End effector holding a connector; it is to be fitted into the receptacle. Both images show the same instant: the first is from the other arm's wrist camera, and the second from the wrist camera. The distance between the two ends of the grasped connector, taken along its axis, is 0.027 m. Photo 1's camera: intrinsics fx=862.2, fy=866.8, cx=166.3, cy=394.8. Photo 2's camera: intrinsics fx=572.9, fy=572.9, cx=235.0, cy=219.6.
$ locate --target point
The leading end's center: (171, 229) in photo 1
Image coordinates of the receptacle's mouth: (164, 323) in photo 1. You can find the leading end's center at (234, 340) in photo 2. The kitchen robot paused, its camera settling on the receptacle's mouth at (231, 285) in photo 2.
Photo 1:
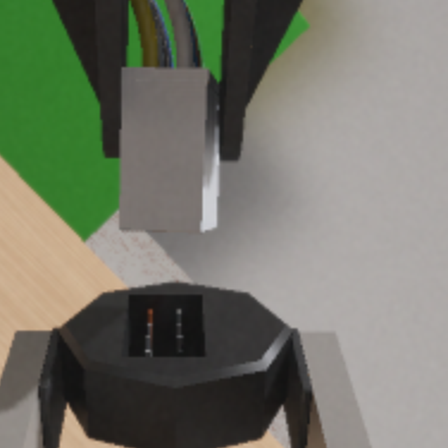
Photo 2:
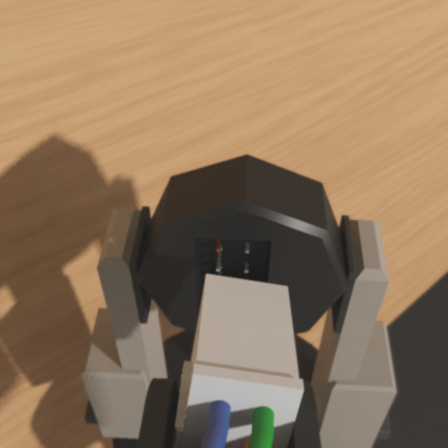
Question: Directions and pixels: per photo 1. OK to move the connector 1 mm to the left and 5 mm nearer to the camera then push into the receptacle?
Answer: Not yet. Tilt the connector's back end 17° nearer to the camera, pivoting on its leading end. Turn it 8° anticlockwise, as seen from its back end. Then make that move, and guide it straight in.

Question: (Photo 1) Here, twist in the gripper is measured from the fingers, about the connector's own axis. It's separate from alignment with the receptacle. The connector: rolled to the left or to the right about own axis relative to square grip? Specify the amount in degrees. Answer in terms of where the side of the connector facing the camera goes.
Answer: 8° left
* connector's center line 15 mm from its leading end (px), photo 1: (173, 146)
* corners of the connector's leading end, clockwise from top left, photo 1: (119, 230), (145, 226), (216, 228), (201, 233)
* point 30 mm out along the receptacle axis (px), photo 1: (163, 168)
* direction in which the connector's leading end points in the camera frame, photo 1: [-0.03, 0.97, 0.22]
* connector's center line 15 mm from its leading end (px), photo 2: (232, 398)
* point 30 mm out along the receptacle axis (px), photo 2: (222, 416)
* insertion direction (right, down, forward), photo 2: [0.05, -0.68, 0.73]
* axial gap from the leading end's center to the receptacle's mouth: 17 mm
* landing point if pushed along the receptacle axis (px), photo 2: (238, 270)
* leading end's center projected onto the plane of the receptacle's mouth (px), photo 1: (171, 313)

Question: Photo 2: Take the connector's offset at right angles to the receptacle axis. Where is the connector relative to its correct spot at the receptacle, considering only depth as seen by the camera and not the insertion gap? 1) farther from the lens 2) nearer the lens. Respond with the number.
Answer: 2
